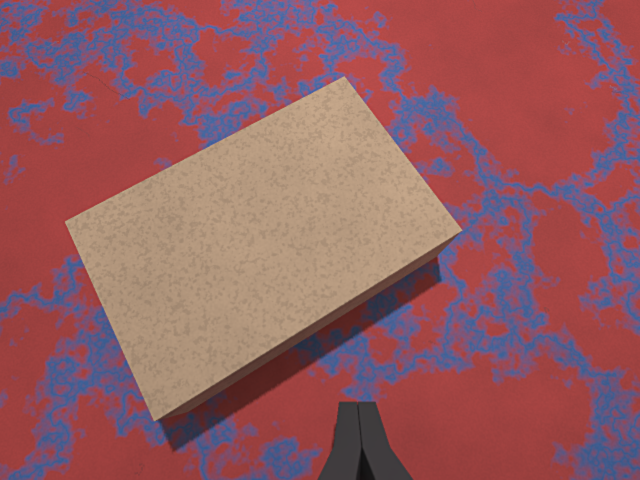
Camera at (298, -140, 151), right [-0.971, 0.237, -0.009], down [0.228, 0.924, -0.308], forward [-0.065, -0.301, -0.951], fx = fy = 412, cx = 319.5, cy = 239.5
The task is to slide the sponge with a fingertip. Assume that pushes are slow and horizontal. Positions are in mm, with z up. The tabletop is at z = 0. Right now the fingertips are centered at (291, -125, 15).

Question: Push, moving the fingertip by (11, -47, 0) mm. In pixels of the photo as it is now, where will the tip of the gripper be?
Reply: (289, 281)

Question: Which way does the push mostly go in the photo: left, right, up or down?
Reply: up

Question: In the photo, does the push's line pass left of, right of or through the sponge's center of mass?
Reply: Through it

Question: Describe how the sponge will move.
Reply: It slides along with almost no turn.
